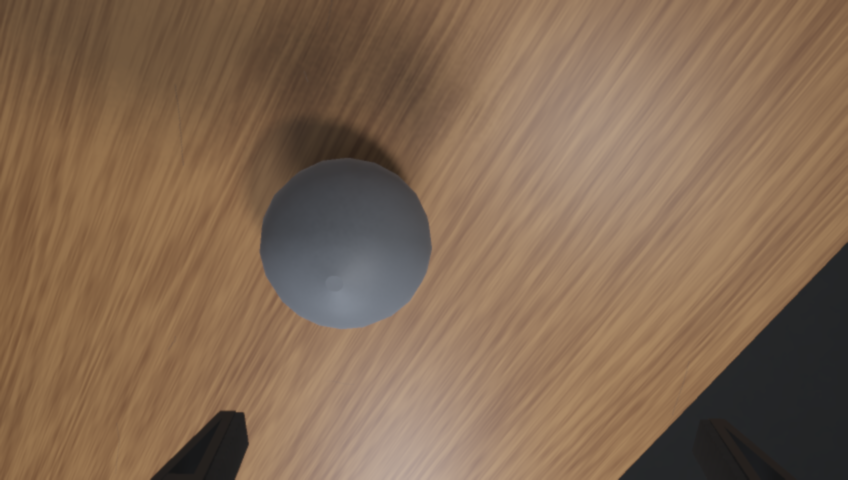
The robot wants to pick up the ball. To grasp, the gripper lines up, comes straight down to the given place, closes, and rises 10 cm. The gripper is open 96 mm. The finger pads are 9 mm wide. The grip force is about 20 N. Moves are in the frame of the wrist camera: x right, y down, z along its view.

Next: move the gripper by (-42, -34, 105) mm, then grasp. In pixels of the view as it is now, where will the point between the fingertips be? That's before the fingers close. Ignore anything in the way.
(343, 258)

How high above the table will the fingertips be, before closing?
42 mm

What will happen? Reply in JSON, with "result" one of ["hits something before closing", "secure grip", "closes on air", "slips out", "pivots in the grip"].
{"result": "secure grip"}

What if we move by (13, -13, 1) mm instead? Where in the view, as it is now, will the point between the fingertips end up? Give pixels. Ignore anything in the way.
(530, 370)

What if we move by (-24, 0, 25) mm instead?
(370, 398)

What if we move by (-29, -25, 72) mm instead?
(369, 288)

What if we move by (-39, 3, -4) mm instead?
(284, 450)

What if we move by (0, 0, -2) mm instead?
(471, 434)

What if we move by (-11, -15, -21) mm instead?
(418, 386)

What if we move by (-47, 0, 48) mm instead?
(300, 377)
